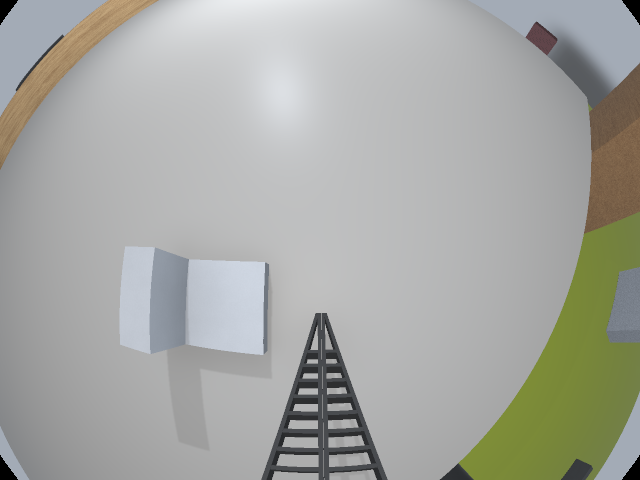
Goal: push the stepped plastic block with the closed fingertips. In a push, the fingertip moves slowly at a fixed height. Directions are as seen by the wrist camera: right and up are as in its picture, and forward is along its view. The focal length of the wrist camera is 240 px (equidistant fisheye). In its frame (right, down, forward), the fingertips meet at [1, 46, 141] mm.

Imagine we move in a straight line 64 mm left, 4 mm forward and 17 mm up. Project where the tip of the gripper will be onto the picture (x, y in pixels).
[222, 285]

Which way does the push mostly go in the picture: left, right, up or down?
left

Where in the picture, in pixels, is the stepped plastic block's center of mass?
[181, 302]

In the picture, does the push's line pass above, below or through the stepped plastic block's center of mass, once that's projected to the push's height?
Above it

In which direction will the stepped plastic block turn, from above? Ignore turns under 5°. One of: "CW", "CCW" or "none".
CCW

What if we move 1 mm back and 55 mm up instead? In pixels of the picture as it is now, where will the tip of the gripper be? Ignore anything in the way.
[321, 224]

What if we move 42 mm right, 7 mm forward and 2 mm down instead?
[385, 313]

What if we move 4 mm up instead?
[321, 309]
